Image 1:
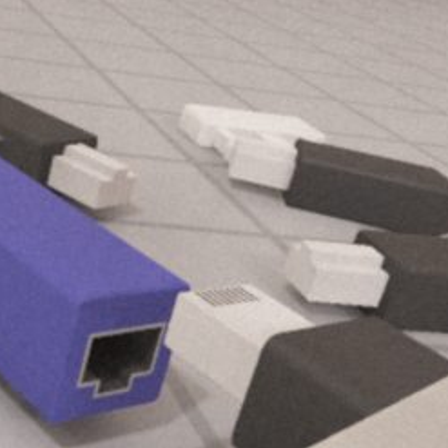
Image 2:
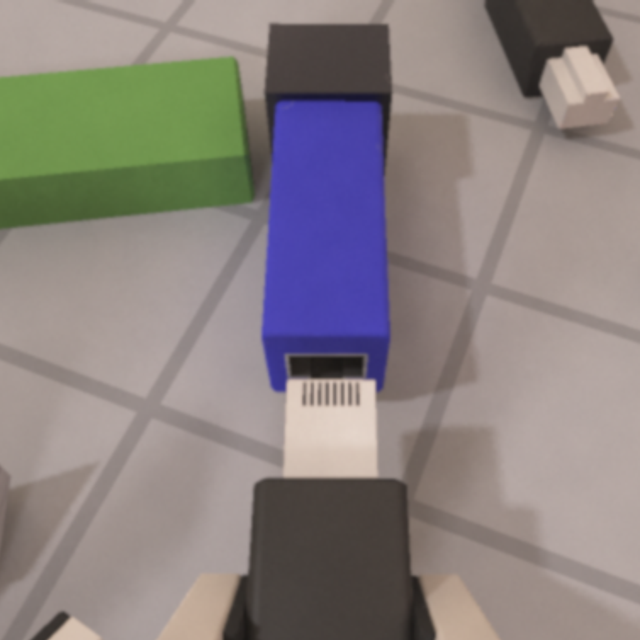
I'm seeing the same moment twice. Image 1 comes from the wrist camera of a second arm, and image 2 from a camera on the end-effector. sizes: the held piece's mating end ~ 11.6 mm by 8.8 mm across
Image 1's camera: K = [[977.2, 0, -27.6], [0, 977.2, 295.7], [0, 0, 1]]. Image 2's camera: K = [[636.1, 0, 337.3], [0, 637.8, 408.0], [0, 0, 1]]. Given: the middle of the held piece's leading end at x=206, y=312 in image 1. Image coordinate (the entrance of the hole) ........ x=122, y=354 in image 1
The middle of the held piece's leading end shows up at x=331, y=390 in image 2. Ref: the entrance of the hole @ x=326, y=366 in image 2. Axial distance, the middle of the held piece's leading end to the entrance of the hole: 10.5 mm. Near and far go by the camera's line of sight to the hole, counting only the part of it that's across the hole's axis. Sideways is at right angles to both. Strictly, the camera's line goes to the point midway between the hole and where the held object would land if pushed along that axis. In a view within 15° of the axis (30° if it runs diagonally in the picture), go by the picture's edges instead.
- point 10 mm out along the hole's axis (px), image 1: x=172, y=395
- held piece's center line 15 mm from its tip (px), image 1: x=302, y=378
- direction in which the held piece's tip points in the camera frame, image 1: [-0.51, -0.46, 0.73]
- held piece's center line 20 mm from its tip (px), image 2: x=330, y=534
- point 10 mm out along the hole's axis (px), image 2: x=325, y=423
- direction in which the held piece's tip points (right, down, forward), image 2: [0.00, -0.90, 0.44]
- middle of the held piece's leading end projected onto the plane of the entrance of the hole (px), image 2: x=331, y=326
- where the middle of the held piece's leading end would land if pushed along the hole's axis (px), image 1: x=148, y=273
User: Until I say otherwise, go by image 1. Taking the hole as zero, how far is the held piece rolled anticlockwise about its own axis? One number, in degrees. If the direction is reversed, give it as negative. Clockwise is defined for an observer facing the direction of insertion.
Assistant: 0
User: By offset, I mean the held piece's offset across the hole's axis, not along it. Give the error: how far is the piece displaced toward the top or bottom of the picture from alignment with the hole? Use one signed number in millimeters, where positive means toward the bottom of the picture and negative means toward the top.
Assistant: -10 mm
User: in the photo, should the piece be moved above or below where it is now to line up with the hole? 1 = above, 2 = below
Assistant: 2
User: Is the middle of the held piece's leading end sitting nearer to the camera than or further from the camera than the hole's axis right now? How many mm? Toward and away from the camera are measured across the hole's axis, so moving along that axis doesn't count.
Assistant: 6 mm nearer
